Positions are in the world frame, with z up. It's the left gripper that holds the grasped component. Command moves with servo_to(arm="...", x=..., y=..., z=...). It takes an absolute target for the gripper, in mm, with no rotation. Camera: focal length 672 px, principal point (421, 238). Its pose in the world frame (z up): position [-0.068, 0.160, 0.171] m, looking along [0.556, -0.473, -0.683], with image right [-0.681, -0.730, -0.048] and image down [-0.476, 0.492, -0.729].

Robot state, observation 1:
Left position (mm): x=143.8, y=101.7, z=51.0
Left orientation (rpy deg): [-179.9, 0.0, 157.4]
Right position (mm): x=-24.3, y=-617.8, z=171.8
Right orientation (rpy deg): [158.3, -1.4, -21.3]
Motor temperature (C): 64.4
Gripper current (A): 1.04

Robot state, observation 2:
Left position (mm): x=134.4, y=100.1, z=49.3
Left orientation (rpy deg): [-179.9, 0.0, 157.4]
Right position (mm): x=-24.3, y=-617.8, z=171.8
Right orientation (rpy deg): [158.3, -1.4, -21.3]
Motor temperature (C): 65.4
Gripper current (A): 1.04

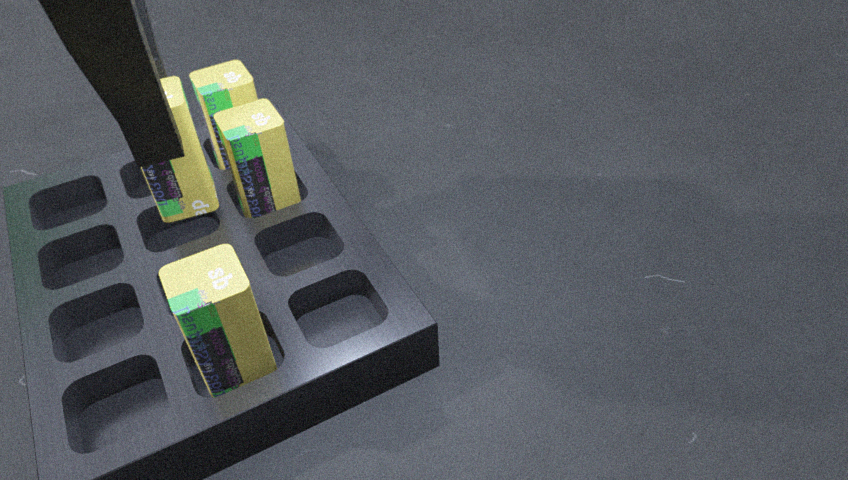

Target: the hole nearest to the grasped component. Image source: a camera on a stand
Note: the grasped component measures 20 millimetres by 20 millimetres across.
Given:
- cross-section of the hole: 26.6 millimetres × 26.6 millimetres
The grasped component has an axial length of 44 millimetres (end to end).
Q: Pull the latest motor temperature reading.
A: 65.4 C
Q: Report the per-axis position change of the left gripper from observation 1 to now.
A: x=-9.4, y=-1.6, z=-1.7
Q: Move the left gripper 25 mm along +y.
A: servo_to(arm="left", x=134.4, y=125.1, z=49.3)
